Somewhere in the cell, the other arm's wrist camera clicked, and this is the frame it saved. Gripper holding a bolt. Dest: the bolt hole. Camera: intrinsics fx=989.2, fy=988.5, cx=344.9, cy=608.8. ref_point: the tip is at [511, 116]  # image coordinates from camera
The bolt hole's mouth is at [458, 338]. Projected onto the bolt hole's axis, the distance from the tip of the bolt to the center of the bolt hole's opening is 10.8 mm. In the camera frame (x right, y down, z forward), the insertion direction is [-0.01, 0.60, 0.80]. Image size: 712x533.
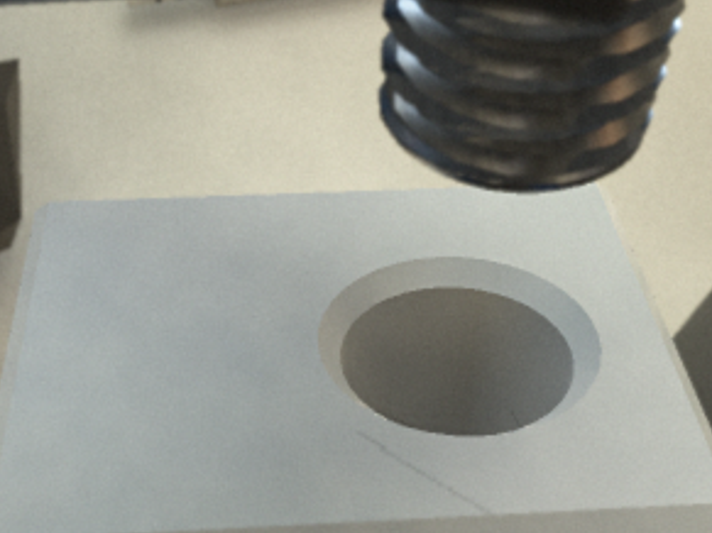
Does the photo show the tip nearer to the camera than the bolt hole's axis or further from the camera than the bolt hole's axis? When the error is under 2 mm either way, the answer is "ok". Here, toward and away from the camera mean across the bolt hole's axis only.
ok
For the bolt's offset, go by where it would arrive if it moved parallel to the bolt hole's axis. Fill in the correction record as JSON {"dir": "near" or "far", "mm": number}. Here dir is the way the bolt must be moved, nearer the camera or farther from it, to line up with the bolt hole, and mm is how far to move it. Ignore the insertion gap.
{"dir": "far", "mm": 1}
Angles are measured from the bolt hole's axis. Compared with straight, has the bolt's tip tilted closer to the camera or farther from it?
Farther from the camera.
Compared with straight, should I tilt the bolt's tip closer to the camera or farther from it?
Closer to the camera.
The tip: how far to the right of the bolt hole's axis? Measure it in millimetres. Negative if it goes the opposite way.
1
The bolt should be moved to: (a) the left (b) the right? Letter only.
a
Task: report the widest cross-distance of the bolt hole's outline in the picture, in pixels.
238 px
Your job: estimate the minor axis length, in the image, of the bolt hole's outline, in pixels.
149 px
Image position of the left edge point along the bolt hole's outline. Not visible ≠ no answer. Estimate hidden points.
[341, 326]
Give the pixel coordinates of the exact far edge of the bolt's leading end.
[519, 46]
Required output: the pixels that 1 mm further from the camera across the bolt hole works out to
13.7
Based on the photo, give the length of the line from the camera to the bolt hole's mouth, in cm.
4.7 cm
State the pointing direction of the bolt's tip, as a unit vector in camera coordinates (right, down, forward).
[-0.03, 0.53, 0.85]
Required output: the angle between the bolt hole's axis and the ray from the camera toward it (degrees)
53 degrees
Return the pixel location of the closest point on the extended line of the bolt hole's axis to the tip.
[487, 99]
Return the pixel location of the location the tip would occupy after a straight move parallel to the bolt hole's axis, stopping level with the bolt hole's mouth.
[477, 356]
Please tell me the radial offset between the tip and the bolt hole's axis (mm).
1 mm
